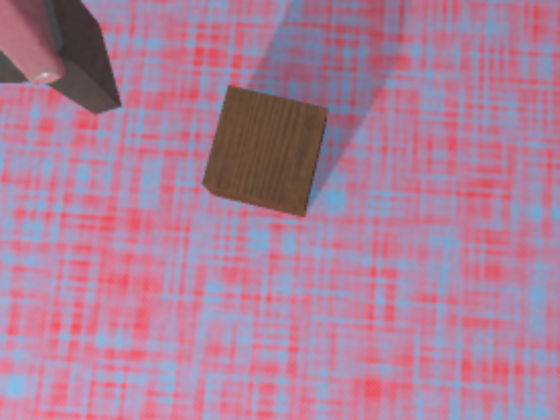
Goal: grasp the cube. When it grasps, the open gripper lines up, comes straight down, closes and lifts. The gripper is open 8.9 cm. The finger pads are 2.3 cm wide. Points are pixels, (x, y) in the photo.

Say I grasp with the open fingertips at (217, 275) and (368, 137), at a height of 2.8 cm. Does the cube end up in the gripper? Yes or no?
No
